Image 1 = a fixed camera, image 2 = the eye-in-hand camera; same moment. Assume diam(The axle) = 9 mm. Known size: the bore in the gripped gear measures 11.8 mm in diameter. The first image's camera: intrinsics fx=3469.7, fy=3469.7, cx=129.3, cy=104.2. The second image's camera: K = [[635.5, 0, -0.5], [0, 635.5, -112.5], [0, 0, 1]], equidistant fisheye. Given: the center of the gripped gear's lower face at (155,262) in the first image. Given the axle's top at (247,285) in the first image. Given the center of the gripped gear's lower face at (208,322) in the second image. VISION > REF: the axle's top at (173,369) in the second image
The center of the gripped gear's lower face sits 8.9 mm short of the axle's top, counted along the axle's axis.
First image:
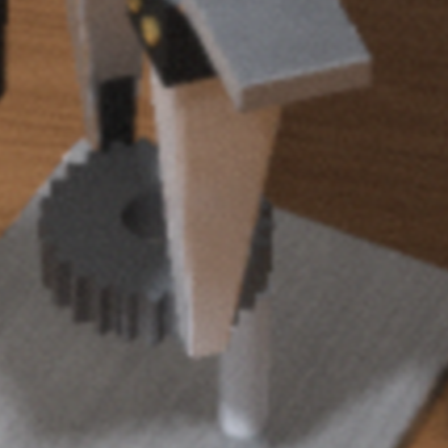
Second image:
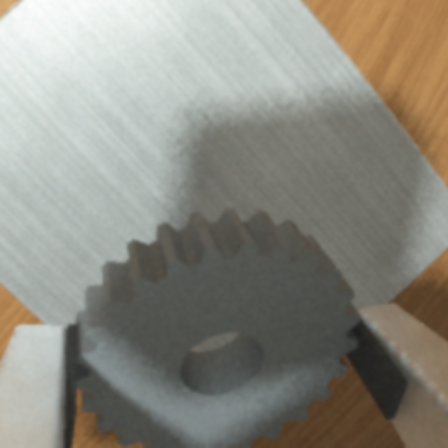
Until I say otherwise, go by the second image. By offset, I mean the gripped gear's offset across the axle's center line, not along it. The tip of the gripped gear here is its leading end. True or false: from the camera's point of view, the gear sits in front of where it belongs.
True
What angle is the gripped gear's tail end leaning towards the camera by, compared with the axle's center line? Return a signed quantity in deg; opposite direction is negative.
0.0
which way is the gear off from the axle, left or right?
right
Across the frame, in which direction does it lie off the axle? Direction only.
right
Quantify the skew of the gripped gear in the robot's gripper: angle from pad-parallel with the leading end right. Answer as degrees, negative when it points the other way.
0.0
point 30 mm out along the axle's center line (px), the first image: (251,162)
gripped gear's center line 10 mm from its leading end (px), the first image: (155,221)
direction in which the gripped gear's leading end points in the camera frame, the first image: [0.00, 0.74, 0.67]
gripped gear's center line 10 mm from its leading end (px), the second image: (220,359)
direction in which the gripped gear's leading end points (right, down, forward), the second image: [0.11, 0.07, 0.99]
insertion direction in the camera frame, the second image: [0.11, 0.07, 0.99]
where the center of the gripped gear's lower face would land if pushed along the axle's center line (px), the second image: (198,293)
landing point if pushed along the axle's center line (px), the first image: (155,298)
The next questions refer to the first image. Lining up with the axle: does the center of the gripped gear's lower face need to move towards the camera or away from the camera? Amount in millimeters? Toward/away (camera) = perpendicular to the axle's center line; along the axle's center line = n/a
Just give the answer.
4 mm away
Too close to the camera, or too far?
Too close.
